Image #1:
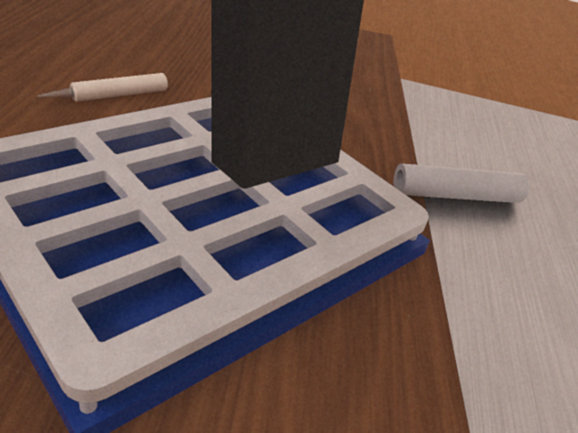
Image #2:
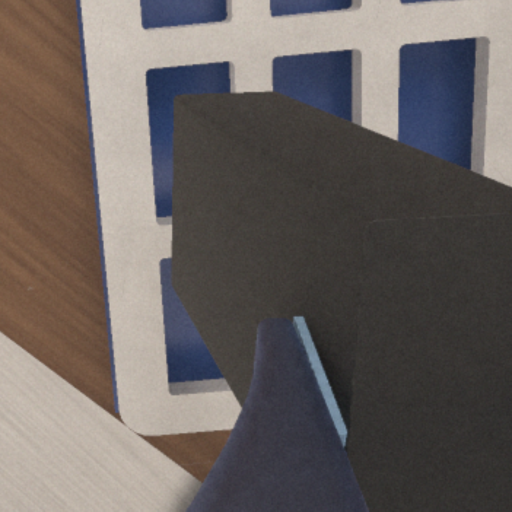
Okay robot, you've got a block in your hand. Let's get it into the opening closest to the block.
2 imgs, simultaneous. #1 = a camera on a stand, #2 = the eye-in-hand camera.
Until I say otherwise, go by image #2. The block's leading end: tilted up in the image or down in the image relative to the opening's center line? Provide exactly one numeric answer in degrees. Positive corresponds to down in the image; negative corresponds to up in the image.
1
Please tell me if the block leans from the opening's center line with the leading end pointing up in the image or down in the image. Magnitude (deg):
Down, 1 deg
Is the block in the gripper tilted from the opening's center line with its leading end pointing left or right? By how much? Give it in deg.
Left, 6 deg
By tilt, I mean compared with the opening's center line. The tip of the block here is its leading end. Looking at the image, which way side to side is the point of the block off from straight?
Left
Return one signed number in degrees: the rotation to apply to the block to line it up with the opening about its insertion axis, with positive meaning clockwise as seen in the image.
-5
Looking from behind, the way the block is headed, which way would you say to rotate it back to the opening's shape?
Counterclockwise.
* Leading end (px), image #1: [276, 161]
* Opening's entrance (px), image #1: [261, 244]
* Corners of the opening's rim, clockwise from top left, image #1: [201, 246], [283, 214], [318, 243], [235, 281]
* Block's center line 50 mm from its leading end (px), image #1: [288, 15]
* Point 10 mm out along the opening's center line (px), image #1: [265, 226]
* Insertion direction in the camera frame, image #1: [-0.16, 0.77, 0.62]
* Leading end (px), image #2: [223, 192]
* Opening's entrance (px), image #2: [194, 145]
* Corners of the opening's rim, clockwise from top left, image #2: [144, 69], [234, 60], [240, 218], [156, 226]
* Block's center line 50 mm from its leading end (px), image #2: [329, 291]
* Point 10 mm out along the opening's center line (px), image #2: [200, 155]
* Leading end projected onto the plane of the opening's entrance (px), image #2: [194, 145]
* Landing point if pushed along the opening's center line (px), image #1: [261, 244]
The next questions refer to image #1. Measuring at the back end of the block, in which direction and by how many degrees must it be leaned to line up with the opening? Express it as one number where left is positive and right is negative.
-5°
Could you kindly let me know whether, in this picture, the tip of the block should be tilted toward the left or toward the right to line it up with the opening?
The tip should be tilted toward the left.
